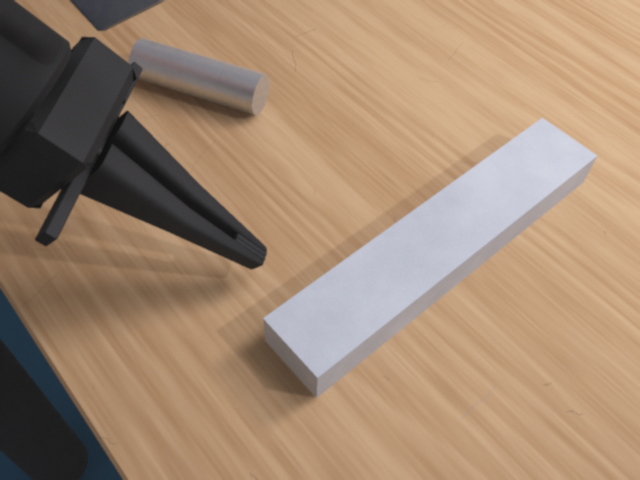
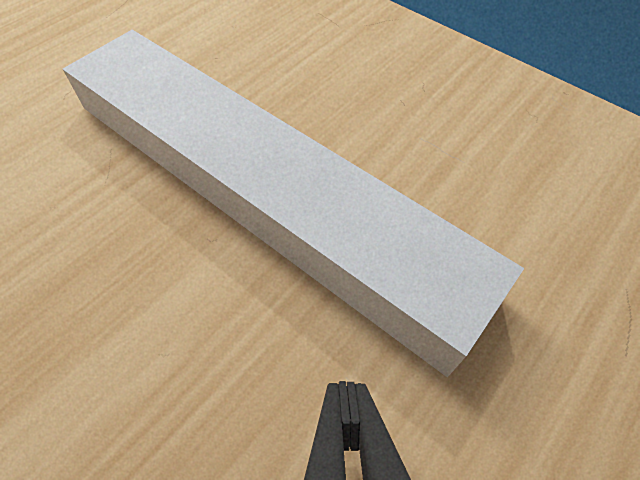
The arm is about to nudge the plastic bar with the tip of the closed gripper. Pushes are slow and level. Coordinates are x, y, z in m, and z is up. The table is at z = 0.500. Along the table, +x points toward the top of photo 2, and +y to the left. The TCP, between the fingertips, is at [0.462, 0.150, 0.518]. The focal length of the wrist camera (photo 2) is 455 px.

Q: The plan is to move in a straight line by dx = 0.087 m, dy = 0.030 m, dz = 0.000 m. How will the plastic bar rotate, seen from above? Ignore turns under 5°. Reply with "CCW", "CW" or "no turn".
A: CCW

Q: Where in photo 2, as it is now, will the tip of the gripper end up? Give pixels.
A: [270, 186]

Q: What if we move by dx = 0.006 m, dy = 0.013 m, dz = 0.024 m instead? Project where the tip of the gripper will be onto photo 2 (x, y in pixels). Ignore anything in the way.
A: [306, 351]

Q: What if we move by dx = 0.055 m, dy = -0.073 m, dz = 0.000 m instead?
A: [527, 251]

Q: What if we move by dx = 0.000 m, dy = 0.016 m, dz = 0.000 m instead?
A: [298, 393]
